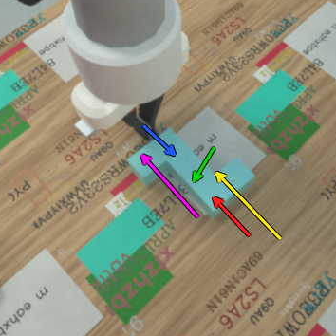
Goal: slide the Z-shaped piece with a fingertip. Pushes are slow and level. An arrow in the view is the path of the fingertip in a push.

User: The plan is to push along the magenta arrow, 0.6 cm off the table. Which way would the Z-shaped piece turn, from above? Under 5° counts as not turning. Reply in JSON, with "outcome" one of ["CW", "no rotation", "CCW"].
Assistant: {"outcome": "CW"}
